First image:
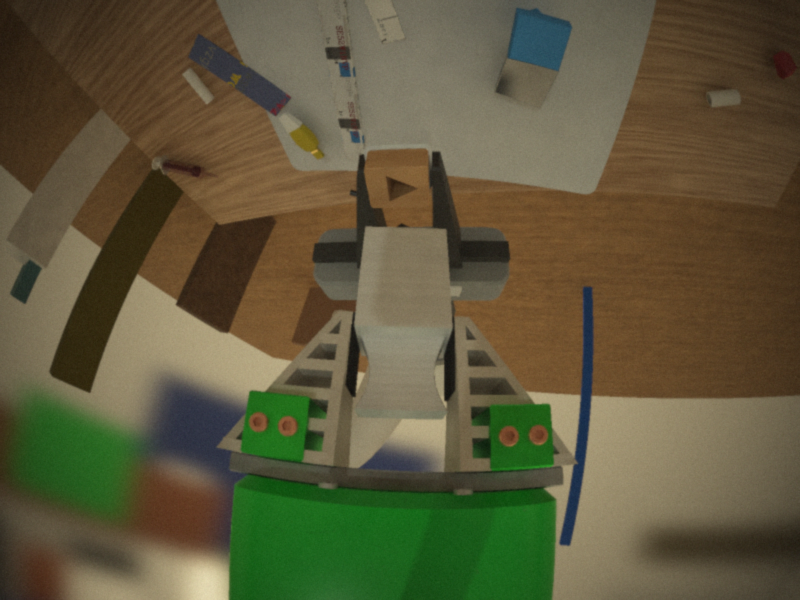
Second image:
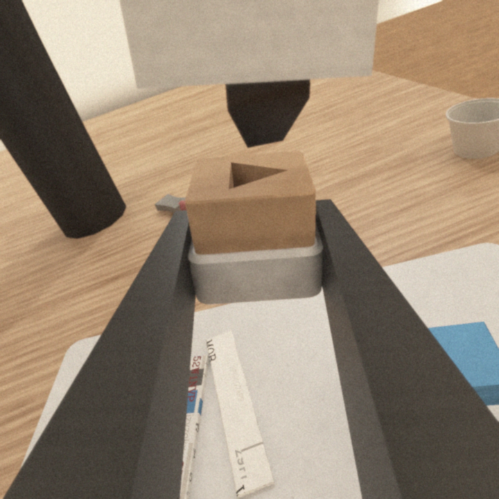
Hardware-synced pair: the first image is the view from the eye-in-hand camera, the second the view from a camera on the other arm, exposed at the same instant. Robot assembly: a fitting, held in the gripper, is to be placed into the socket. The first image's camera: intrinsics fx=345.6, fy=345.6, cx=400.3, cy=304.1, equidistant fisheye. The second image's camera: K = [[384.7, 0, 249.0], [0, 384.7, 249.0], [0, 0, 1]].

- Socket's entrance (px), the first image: (397, 188)
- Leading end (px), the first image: (405, 228)
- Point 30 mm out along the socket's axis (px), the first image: (393, 250)
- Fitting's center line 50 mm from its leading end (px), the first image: (402, 347)
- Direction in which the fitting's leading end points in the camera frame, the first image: [0.03, -0.86, 0.51]
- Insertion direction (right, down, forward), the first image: [0.04, -0.88, 0.47]
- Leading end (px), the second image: (260, 141)
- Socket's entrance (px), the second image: (249, 173)
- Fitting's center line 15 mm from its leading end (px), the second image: (255, 33)
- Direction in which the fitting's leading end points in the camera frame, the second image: [0.06, 0.85, 0.52]
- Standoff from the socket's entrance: 10.2 mm
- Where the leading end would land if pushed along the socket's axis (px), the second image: (264, 199)
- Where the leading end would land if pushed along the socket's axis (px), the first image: (406, 210)
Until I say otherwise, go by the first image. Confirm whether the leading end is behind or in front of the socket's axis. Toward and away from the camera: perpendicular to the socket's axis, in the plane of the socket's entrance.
Behind
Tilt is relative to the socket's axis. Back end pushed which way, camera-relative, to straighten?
Away from the camera.
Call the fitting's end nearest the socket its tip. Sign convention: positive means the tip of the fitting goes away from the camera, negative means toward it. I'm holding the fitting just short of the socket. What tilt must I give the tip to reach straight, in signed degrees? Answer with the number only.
-2.8
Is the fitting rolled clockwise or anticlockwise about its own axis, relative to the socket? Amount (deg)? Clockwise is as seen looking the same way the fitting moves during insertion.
Clockwise, 5.0 degrees
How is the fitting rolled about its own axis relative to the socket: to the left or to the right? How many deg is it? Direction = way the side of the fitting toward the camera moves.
Right, 5.0 degrees
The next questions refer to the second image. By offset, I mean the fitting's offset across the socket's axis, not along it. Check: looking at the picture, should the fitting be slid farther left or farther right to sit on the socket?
Farther left
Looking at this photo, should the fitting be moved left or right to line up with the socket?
It should be moved left.
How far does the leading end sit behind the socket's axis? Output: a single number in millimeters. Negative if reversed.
-12.0
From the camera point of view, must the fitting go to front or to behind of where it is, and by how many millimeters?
To behind, 12.0 mm
